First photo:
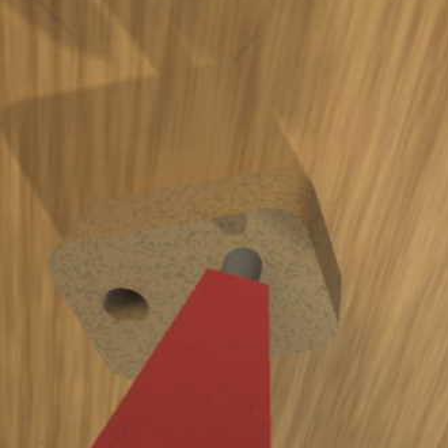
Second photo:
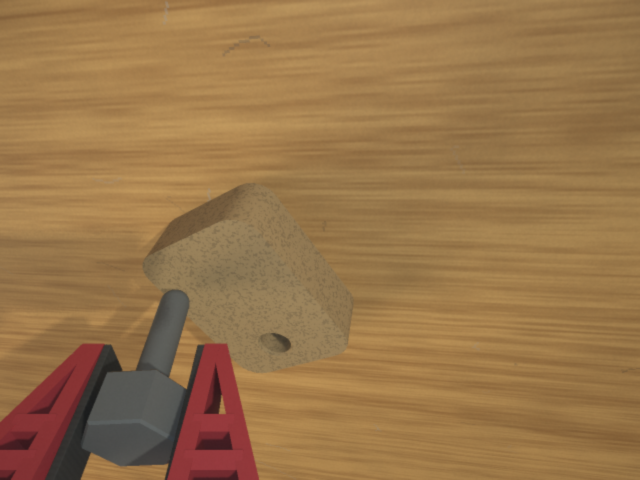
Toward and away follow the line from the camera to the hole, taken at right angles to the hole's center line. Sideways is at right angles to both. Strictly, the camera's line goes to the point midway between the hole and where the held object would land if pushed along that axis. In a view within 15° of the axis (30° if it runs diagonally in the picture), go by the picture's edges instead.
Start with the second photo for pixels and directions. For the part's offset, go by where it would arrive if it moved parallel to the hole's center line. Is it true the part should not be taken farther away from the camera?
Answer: No
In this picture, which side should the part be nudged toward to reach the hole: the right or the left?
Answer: It should be nudged toward the right.
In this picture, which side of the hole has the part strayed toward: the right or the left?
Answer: It has strayed toward the left.
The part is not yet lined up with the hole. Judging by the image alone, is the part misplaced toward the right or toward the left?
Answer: Toward the left
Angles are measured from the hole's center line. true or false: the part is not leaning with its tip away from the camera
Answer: false
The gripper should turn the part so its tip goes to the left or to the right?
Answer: So the tip goes to the right.
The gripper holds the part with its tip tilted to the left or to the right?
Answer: The tip is tilted to the left.
